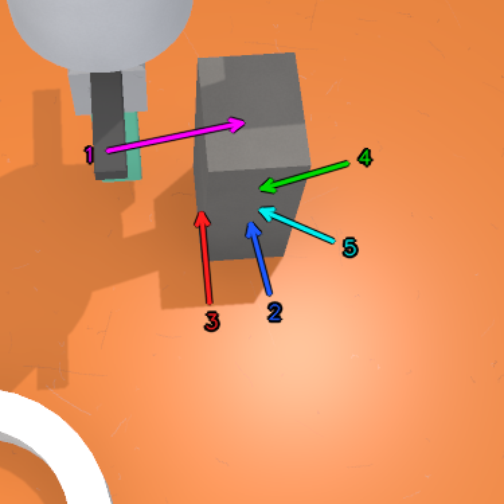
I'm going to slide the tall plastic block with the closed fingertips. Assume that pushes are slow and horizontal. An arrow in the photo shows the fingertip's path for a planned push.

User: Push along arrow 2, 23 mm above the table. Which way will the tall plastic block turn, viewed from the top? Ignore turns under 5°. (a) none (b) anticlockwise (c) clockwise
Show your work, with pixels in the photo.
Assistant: The push goes from (269, 293) to (250, 224).
In the photo, it goes mostly up.
The center of mass is at (244, 165). Projected to the push's height, it's at (241, 186).
The push's line passes through the center of mass.
Pushing up, through the center of mass, slides it with almost no turn.
Answer: a
